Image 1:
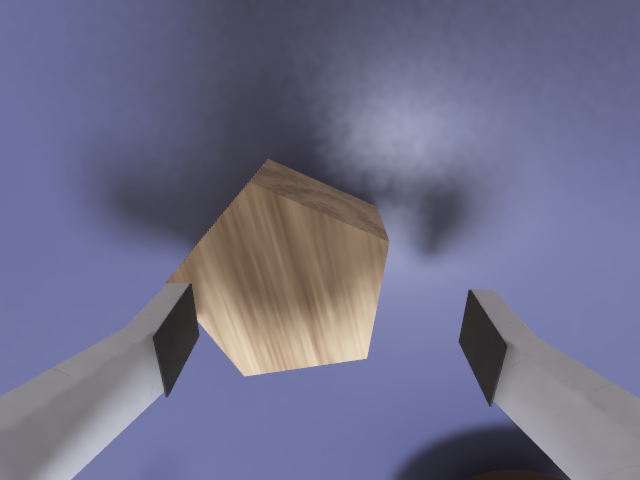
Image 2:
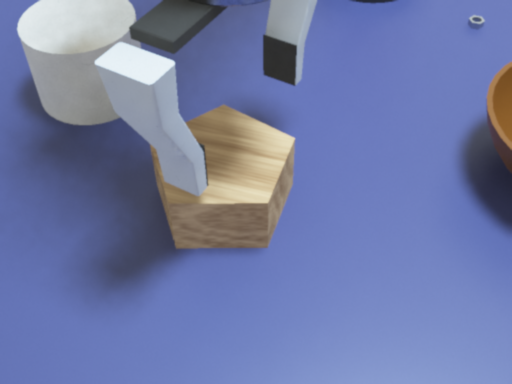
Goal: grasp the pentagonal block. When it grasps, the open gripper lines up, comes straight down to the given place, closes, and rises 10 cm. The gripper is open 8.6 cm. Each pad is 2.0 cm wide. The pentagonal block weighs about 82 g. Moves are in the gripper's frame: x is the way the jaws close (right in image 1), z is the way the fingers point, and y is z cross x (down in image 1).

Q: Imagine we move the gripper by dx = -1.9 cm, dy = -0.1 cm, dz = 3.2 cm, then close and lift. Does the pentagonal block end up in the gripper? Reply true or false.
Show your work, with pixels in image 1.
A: Open fingertips: (175, 260) and (388, 264)
Their height above the table: 1.2 cm
Way in: clear.
The fingers overlap it by 2.3 cm from their tips.
Width at the pads: 7.3 cm
Once gripped, the pads press on it head-on.
Weight: about 82 g
Center of mass: (288, 270), 0.2 cm horizontally from the middle of where it's gripped
The pads can hold that.
Answer: true

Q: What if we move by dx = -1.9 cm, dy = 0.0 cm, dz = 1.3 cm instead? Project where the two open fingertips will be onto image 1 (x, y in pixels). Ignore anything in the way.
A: (155, 287) and (395, 292)

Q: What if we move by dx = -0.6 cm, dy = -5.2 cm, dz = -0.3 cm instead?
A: (144, 148) and (476, 152)

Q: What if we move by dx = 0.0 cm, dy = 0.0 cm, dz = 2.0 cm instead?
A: (214, 279) and (445, 284)
